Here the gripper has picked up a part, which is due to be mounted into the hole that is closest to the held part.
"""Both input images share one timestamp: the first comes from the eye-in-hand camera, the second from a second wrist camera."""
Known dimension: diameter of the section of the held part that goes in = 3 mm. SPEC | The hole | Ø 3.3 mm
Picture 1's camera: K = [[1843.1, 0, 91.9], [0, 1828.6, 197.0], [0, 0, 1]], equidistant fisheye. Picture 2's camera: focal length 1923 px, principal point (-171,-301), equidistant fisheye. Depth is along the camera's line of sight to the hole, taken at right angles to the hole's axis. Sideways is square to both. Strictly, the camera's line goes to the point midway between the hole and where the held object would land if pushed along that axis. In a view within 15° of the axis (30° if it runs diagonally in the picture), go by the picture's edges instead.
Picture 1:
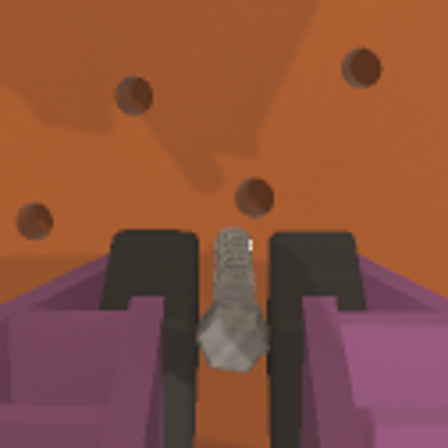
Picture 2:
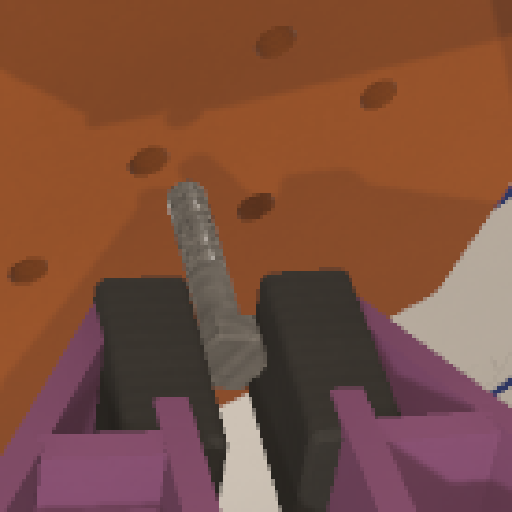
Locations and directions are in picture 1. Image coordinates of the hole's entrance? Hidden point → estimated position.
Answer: (254,197)
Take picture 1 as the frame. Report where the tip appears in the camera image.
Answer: (233,243)
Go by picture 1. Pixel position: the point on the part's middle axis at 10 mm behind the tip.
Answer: (233,291)
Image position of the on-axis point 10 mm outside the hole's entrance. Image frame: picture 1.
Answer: (229,210)
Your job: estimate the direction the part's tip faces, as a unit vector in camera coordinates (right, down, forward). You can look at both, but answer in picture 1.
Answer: [0.07, -0.33, 0.94]
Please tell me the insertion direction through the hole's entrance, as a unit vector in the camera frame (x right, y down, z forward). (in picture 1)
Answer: [0.28, -0.10, 0.96]
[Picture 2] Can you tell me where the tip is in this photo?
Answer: (185,196)
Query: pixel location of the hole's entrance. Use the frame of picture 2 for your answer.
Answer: (148,161)
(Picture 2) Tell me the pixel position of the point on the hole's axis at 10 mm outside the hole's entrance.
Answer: (191,259)
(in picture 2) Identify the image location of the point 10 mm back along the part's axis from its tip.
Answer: (208,278)
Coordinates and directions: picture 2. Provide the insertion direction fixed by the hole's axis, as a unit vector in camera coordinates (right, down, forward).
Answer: [-0.21, -0.55, 0.81]
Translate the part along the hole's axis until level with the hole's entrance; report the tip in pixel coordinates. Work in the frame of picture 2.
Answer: (157,134)
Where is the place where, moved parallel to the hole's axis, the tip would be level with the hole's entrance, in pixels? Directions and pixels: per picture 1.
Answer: (250,234)
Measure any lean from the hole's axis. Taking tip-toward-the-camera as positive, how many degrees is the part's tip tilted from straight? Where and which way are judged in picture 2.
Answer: -17 degrees
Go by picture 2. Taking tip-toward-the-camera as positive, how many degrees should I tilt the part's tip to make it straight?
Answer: 17 degrees
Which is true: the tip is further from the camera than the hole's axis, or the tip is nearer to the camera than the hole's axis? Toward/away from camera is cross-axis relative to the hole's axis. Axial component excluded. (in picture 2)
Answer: nearer
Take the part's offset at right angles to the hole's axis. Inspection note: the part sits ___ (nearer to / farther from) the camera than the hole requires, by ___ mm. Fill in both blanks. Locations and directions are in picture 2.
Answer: Nearer to, 3 mm
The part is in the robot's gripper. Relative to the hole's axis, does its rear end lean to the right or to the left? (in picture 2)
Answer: left
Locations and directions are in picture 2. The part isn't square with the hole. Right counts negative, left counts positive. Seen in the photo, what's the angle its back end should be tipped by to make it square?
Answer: -5°
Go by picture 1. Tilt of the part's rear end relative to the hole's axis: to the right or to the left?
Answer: right
